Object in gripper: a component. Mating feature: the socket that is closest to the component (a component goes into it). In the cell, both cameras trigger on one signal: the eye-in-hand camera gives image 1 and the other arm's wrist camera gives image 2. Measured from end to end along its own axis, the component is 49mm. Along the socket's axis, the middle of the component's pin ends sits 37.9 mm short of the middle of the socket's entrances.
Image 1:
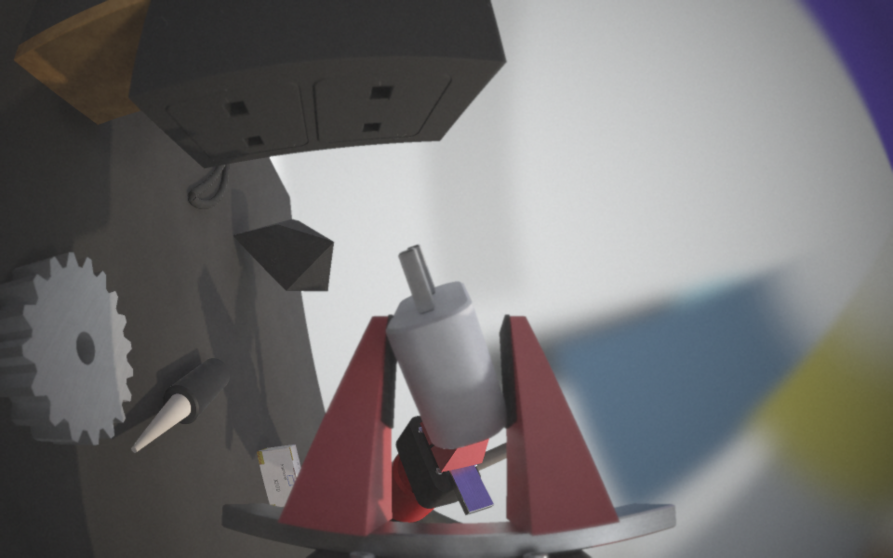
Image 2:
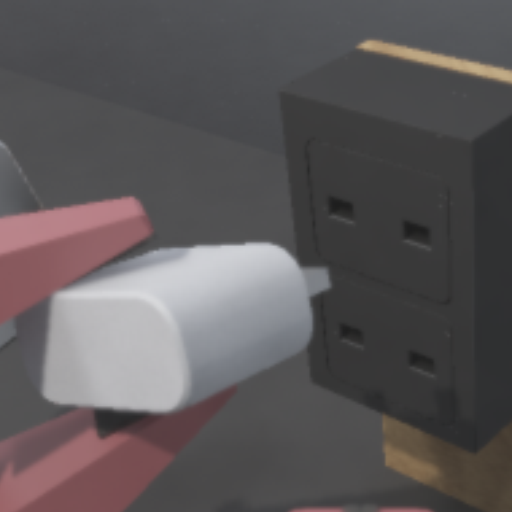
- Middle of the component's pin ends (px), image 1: [410, 247]
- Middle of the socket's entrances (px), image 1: [375, 112]
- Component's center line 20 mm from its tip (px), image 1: [434, 316]
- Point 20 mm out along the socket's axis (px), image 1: [383, 181]
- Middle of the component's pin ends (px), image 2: [277, 278]
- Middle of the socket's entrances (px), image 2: [377, 222]
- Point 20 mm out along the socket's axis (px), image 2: [321, 259]
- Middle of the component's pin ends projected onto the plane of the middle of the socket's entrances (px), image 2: [390, 204]
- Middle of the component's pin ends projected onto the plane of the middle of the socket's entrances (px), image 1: [393, 117]

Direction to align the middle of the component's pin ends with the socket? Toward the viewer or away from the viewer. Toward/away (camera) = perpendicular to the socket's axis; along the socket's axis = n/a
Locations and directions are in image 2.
Away

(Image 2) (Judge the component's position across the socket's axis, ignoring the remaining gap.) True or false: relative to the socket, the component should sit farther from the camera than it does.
True

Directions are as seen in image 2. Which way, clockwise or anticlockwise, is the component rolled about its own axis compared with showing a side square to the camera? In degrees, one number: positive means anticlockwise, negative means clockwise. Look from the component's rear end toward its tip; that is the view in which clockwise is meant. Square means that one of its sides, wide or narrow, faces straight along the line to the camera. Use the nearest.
-15

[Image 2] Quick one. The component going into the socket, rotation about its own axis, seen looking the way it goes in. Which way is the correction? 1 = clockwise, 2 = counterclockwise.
1

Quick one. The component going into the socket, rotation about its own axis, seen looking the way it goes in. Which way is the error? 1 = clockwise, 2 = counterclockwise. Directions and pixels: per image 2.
2

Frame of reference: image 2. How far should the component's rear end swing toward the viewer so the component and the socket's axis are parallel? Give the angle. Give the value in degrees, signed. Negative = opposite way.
-9

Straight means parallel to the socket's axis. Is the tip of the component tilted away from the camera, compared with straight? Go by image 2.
Yes

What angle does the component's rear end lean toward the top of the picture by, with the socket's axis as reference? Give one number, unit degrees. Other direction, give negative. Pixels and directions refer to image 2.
+8

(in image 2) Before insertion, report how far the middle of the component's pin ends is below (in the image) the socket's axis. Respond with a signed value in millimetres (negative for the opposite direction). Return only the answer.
-1.8

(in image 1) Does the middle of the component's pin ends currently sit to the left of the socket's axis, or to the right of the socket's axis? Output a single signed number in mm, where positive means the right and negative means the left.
+4.8

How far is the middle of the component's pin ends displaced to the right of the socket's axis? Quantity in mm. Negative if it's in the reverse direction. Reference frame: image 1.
+4.8

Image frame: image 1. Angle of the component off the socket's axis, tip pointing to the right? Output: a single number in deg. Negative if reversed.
-11
